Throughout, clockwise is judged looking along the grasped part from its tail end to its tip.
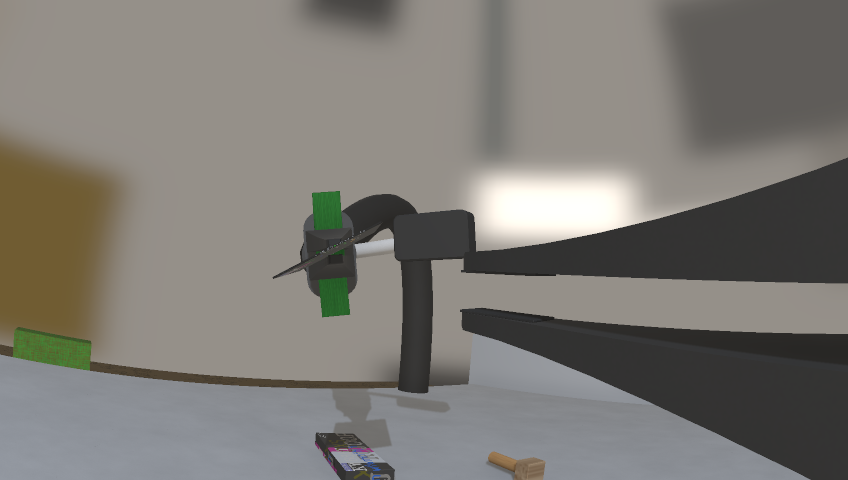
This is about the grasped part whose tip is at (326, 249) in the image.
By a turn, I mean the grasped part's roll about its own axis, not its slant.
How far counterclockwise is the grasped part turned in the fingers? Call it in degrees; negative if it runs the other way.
-22
